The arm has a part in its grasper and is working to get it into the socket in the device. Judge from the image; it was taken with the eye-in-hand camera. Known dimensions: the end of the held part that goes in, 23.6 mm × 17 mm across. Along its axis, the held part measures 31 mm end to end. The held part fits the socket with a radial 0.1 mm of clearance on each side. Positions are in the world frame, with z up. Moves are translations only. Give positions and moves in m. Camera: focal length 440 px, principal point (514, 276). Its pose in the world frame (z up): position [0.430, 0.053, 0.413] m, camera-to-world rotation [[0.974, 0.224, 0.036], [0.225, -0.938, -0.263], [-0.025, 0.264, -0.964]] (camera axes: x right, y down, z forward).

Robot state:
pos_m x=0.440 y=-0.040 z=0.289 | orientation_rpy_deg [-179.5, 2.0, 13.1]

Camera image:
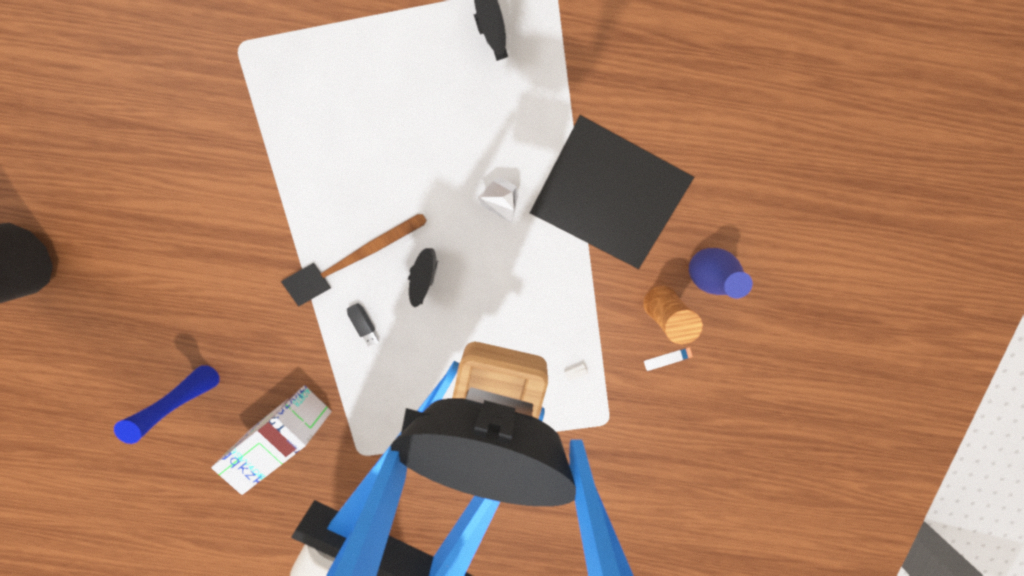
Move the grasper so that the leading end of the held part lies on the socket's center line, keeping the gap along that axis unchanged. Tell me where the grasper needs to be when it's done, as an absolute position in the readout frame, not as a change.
x=0.439 y=-0.047 z=0.289

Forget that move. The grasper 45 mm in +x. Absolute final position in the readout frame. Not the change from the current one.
x=0.485 y=-0.040 z=0.289
